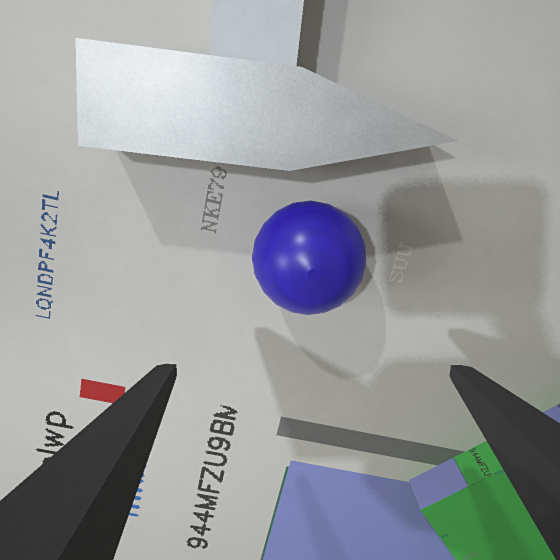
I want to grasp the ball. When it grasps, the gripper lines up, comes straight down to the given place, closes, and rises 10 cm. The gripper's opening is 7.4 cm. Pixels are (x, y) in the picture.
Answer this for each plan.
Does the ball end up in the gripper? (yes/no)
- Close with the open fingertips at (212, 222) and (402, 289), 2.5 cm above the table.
yes
